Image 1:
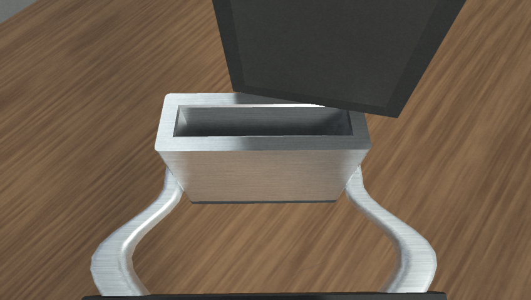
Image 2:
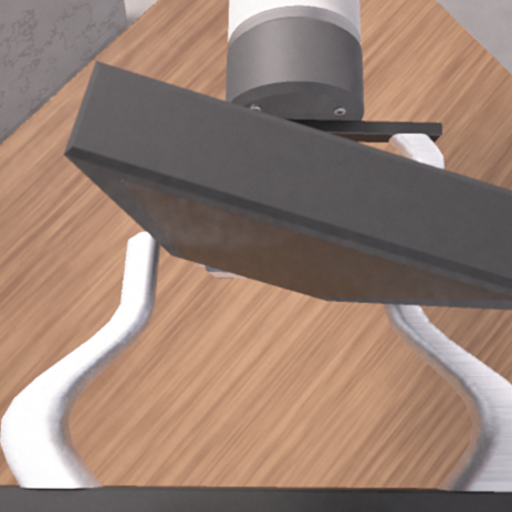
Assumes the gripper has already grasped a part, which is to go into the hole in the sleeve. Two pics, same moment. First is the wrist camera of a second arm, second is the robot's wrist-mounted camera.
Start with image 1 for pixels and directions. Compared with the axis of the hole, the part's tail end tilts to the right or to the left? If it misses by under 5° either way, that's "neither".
neither
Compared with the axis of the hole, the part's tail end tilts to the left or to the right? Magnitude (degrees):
3° left
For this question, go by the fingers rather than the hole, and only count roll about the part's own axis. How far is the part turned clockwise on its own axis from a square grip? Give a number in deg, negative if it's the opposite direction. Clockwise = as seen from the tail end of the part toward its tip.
16
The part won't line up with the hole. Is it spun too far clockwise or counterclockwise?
It's spun 15° too far clockwise.
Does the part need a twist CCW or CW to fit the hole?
It needs a 15° twist CCW.
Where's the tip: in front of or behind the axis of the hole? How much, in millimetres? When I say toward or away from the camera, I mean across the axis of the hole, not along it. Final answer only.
11 mm behind
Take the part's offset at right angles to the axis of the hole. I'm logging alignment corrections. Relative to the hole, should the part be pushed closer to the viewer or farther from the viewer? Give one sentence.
It should be pushed closer to the viewer.
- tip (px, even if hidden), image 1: (313, 94)
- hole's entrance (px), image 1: (263, 119)
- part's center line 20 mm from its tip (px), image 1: (319, 46)
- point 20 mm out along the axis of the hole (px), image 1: (262, 75)
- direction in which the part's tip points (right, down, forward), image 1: [0.06, 0.49, 0.87]
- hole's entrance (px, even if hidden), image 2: (303, 240)
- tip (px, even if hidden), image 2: (253, 265)
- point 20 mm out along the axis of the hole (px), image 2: (311, 232)
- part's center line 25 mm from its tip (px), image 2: (260, 259)
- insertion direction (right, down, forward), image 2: [-0.02, 0.10, 0.99]
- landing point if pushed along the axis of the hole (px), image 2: (253, 265)
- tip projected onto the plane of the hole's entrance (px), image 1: (312, 98)
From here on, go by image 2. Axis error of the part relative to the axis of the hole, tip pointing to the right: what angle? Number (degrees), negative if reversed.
-3
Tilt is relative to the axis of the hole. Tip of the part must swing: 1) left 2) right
2
